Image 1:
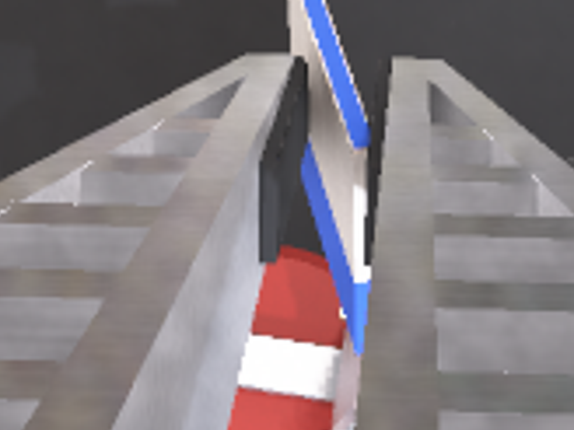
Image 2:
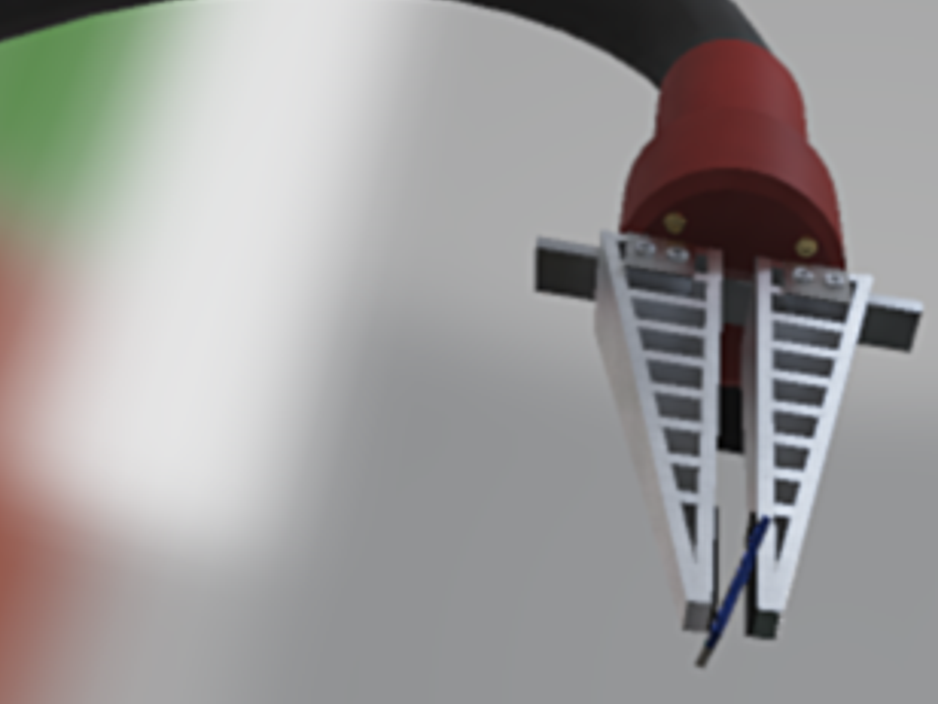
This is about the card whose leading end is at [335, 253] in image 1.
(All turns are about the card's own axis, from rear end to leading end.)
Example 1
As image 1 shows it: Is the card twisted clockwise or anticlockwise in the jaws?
anticlockwise
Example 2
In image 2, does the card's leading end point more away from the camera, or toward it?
toward
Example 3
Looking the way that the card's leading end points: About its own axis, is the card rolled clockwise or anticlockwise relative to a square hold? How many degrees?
anticlockwise, 18°
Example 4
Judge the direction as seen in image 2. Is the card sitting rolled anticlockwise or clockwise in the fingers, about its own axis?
clockwise
